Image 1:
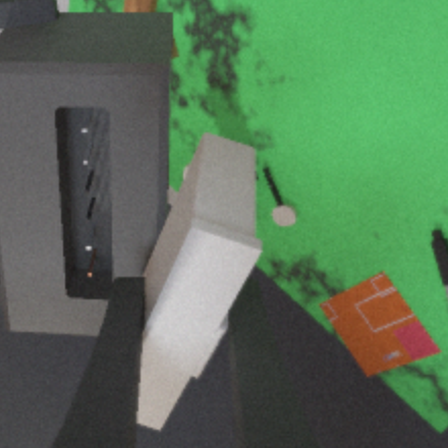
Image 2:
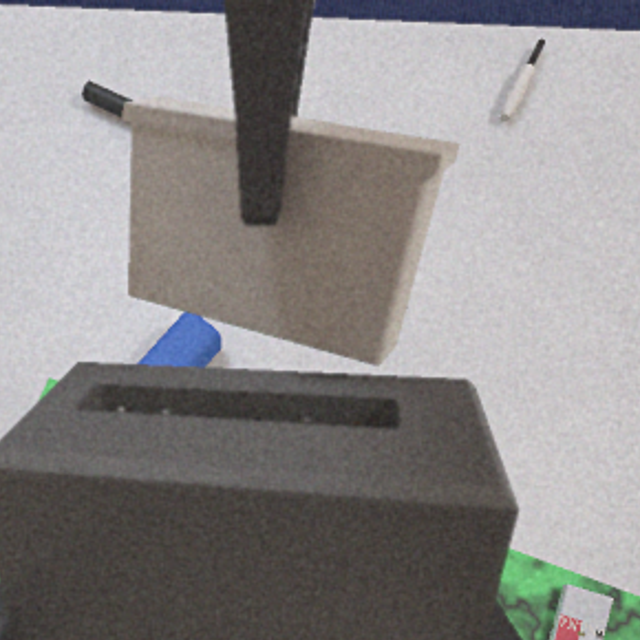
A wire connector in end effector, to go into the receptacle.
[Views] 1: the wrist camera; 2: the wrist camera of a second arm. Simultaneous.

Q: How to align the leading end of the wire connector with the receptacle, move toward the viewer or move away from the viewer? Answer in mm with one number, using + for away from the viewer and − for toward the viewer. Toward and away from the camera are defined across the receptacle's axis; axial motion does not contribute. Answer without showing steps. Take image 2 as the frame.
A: -18.1
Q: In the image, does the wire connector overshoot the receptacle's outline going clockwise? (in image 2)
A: Yes.
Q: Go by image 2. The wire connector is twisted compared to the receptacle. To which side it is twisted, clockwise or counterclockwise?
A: Clockwise
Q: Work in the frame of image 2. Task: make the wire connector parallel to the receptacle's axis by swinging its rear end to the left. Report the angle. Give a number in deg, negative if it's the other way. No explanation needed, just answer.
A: +6
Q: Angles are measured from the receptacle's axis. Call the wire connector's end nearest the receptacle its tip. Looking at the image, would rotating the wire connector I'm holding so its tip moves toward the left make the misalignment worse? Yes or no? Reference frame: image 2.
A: Yes
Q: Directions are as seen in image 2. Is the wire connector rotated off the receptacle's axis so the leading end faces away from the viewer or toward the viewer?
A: Away
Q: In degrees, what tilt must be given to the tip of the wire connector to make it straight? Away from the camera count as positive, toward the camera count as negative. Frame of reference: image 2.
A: -6°
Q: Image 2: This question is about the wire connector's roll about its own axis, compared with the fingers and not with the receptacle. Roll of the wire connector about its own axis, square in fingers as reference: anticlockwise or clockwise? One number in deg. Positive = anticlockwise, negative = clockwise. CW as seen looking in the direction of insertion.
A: -19
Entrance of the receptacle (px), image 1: [86, 211]
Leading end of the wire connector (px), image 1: [188, 231]
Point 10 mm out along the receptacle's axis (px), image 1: [77, 241]
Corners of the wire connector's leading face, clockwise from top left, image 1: [204, 130], [257, 147], [175, 313], [132, 299]
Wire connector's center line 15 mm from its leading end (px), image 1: [180, 292]
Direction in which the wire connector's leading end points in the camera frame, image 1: [0.18, -0.57, 0.80]
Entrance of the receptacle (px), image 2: [234, 404]
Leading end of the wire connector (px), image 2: [256, 319]
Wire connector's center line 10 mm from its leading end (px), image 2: [265, 248]
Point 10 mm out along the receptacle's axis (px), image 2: [235, 325]
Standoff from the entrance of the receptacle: 5.4 mm
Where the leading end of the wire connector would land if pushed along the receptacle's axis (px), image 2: [255, 356]
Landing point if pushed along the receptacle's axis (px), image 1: [188, 215]
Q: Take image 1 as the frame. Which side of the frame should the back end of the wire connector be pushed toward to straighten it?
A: Right
